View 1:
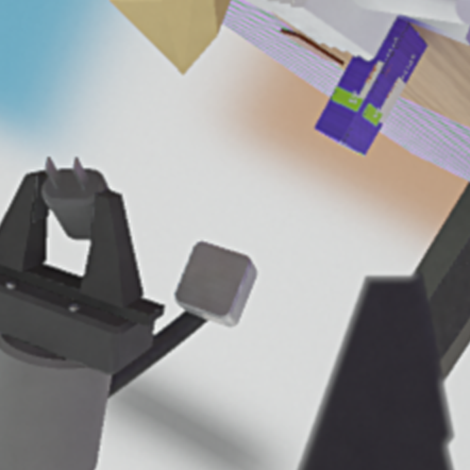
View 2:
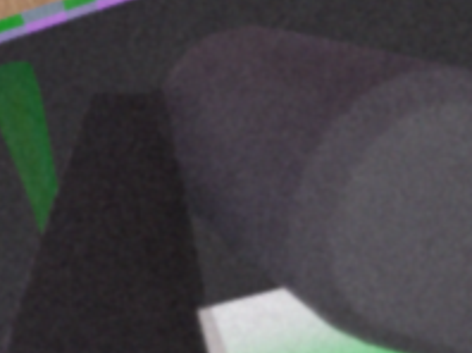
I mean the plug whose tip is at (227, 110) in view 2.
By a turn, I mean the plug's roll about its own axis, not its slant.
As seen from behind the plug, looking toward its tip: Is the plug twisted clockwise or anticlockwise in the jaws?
clockwise

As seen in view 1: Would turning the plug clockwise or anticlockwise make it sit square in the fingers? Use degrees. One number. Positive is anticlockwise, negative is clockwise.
-16.3
